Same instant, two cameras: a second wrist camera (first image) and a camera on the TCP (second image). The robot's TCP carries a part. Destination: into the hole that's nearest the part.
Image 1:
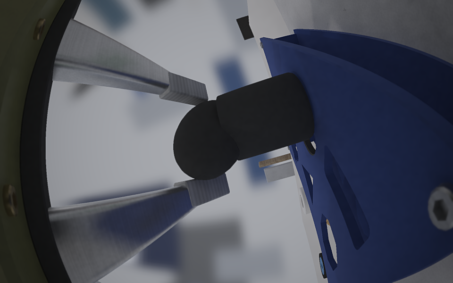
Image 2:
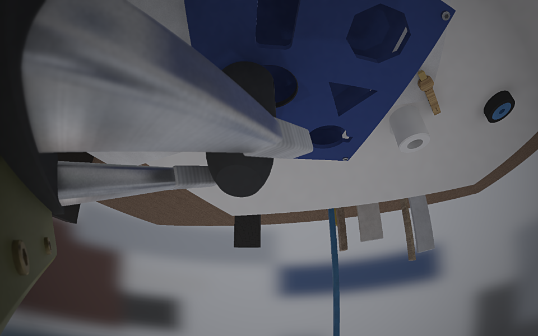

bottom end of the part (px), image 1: (301, 104)
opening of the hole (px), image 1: (303, 123)
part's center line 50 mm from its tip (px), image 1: (194, 139)
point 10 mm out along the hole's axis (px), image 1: (284, 129)
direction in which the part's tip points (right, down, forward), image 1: [0.93, -0.29, -0.23]
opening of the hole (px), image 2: (268, 88)
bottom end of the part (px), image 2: (245, 83)
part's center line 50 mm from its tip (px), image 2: (239, 171)
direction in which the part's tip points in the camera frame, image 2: [-0.03, -0.89, 0.45]
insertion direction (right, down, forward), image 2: [-0.01, -0.90, 0.44]
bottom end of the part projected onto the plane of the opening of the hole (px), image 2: (245, 82)
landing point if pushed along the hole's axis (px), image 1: (302, 104)
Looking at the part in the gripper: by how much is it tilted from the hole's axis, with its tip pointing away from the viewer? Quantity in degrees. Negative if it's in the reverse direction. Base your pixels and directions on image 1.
0.2
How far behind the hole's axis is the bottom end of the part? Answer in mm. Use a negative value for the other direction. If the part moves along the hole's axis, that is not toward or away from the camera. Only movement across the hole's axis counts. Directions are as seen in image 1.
-9.8
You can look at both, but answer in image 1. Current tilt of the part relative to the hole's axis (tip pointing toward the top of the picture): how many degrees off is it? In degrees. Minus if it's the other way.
1.2
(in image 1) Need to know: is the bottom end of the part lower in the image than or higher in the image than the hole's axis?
higher
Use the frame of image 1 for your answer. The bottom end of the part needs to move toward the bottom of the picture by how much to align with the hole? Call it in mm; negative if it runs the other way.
8.3
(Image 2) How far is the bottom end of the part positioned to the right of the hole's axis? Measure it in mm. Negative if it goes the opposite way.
-12.2
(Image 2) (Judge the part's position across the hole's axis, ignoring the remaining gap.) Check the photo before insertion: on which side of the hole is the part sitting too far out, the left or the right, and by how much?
The left, 12.2 mm
